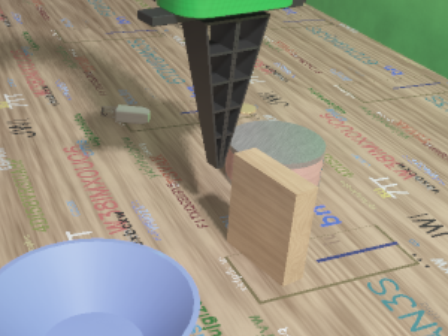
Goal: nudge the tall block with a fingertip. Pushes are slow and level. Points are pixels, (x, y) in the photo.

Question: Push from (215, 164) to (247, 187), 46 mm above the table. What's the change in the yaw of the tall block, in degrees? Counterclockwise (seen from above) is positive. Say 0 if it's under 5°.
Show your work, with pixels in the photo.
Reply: In the photo, it goes mostly right.
The center of mass is at (268, 216). Projected to the push's height, it's at (270, 204).
The push's line passes through the center of mass.
Pushing right, through the center of mass, slides it with almost no turn.
Answer: 0
